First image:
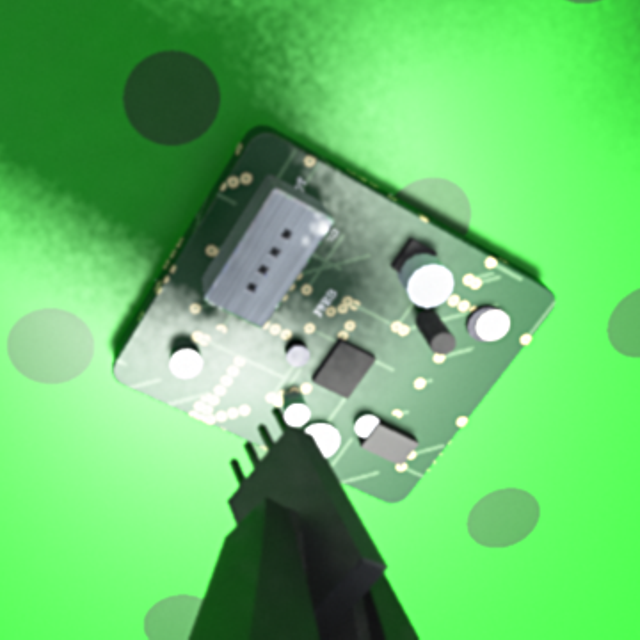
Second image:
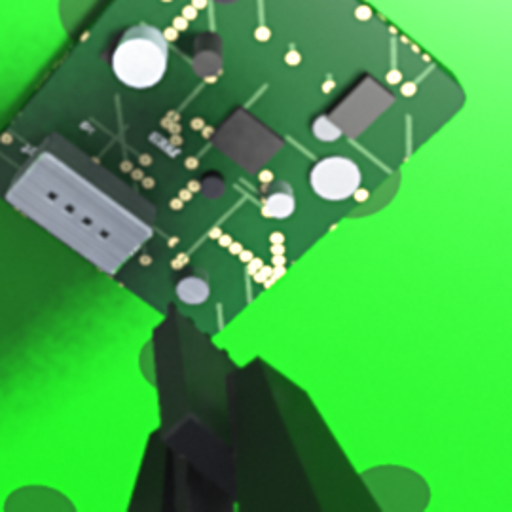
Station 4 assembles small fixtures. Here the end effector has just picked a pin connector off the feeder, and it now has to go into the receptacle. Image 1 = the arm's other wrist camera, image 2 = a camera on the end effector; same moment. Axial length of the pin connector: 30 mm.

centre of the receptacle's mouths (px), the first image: (269, 261)
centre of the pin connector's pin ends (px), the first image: (254, 435)
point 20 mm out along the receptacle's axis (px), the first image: (290, 322)
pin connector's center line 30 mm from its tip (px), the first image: (334, 605)
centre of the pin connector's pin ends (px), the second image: (197, 328)
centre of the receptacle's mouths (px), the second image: (78, 216)
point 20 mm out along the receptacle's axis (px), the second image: (54, 293)
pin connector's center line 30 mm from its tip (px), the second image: (223, 466)
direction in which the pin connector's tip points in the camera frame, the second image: [-0.02, -0.20, 0.98]
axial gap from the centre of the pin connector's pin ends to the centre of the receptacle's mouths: 17 mm
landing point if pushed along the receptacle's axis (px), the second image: (201, 260)
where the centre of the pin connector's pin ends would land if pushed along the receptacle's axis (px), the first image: (241, 375)

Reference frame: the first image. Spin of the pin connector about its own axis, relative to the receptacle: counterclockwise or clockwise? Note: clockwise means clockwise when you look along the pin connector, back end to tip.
clockwise

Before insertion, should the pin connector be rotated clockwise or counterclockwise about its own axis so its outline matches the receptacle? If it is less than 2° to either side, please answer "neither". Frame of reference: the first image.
counterclockwise

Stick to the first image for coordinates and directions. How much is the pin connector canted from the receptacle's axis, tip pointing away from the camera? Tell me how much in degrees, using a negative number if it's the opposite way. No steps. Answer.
-9

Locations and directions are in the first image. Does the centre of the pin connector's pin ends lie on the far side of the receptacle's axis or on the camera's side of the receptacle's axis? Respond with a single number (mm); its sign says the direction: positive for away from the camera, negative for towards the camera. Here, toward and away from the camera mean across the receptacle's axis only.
19

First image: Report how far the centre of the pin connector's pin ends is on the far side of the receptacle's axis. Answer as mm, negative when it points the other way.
19

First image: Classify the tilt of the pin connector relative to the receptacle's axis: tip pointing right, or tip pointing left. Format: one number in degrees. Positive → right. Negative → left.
-9

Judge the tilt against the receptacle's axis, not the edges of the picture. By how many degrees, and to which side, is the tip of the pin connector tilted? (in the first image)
9° to the left
